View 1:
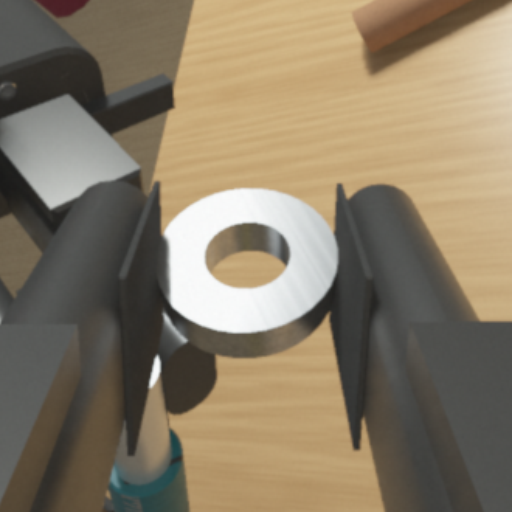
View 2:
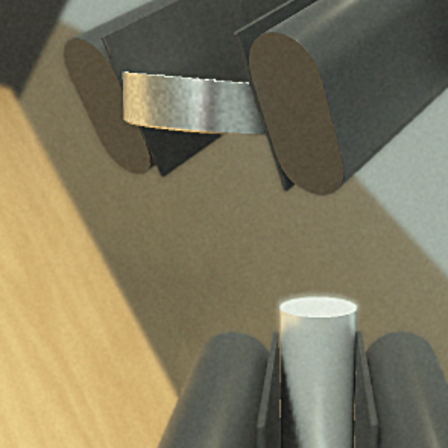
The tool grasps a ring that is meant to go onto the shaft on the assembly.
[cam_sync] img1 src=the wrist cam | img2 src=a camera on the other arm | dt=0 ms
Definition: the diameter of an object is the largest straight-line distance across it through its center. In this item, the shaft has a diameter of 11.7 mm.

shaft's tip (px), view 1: [124, 369]
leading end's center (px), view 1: [249, 283]
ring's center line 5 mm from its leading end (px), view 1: [248, 262]
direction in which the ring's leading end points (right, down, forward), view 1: [-0.03, 0.71, 0.71]
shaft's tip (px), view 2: [318, 306]
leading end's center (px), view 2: [213, 127]
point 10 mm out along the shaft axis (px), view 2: [319, 241]
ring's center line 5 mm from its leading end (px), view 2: [213, 94]
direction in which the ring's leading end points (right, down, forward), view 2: [-0.09, 0.95, 0.31]
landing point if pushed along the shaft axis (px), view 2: [218, 284]
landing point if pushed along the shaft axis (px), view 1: [248, 370]
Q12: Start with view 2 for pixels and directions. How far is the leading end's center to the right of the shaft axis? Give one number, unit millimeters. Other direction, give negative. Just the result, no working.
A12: -15.7
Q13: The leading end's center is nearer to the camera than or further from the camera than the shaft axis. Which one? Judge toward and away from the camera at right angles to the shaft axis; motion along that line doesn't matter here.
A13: further
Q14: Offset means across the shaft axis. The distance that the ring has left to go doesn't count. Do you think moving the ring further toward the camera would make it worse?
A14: No
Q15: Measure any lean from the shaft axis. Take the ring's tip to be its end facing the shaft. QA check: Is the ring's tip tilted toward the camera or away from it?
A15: The tip is tilted 2° away from the camera.
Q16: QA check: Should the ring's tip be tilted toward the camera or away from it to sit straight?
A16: The tip should be tilted 2° toward the camera.
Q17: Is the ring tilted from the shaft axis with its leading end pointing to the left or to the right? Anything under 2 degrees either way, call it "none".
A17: left
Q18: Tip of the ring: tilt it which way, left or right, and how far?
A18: 3° to the right
